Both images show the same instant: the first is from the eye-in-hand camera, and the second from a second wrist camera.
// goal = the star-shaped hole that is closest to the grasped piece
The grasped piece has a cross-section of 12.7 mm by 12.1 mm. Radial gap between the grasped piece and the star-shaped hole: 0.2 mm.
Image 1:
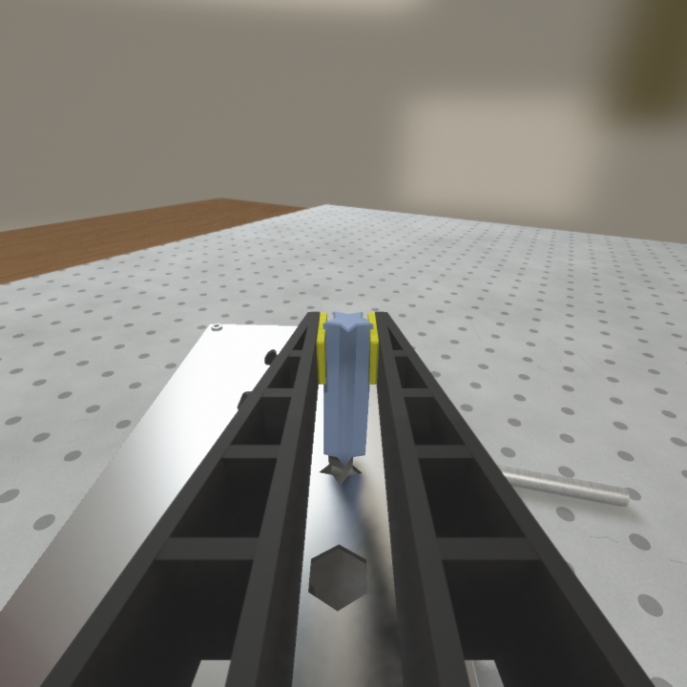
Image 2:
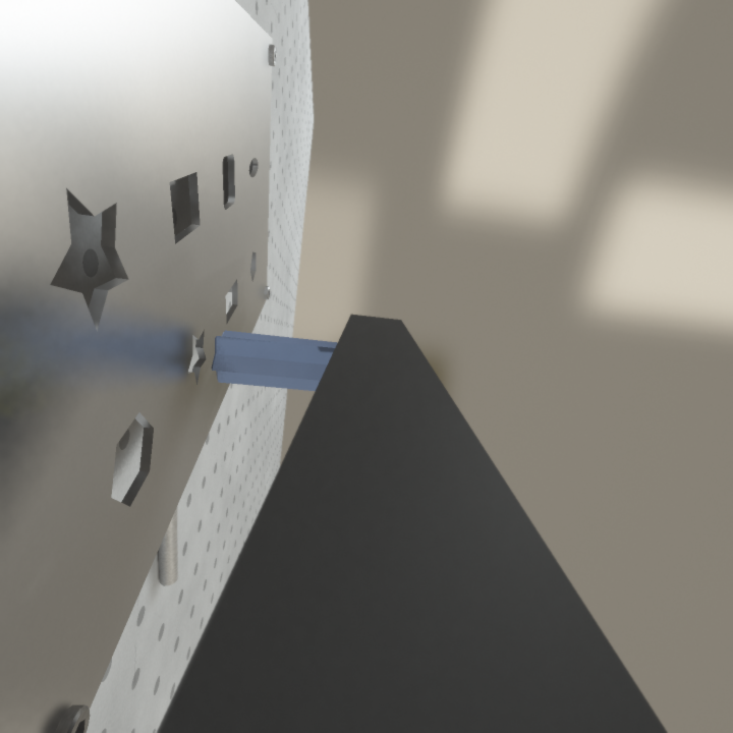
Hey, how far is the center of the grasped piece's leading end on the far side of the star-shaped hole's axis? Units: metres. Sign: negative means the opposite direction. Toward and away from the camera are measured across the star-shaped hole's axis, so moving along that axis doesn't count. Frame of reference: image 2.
0.0034
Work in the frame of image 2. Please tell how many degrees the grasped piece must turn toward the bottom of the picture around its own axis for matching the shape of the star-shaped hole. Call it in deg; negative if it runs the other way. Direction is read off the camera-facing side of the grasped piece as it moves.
0
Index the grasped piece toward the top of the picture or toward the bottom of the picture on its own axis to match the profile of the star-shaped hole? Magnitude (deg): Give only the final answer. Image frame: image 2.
0°
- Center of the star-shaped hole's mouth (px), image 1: (340,467)
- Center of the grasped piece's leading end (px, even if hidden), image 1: (344,451)
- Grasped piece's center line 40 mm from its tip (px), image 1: (347,335)
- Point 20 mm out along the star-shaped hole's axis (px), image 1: (341,415)
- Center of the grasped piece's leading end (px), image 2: (218,355)
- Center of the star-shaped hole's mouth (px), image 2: (198,356)
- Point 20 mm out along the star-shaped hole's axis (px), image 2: (287,365)
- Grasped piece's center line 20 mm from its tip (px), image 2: (303,363)
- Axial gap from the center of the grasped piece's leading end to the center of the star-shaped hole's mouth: 0.0035 m
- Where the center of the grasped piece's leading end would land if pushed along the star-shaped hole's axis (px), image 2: (202,353)
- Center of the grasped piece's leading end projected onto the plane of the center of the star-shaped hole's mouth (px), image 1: (344,459)
